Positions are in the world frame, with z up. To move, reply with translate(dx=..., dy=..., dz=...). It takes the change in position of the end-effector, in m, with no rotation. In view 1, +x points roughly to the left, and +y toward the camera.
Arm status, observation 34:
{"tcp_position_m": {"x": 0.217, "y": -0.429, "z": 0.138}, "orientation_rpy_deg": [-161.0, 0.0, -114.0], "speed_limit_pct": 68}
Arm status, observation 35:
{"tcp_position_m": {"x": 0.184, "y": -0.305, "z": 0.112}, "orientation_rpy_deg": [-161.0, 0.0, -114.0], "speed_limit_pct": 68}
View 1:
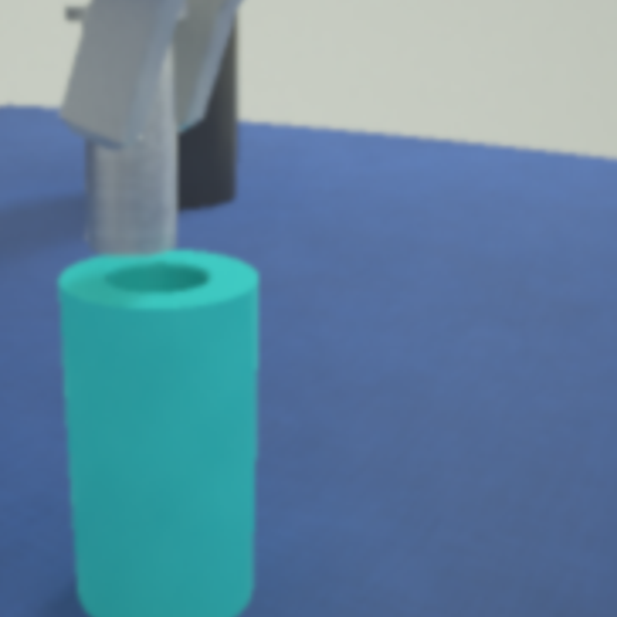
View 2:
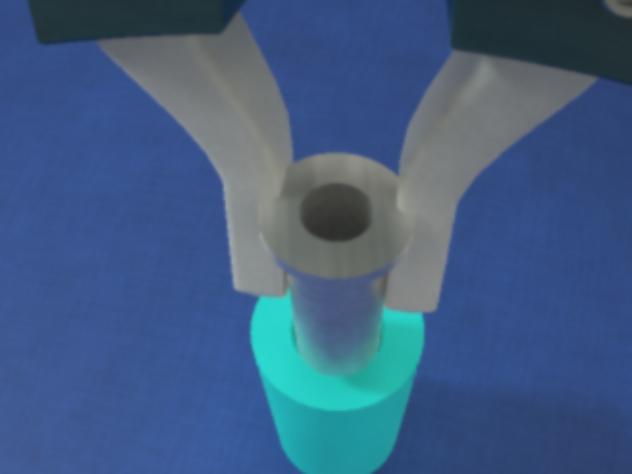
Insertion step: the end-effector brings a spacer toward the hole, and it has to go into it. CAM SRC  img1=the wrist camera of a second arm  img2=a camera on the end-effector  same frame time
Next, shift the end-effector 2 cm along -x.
translate(dx=-0.020, dy=0.000, dz=0.000)
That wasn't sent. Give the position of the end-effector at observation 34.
{"x": 0.217, "y": -0.429, "z": 0.138}
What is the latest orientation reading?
[-161.0, 0.0, -114.0]
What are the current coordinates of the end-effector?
{"x": 0.184, "y": -0.305, "z": 0.112}
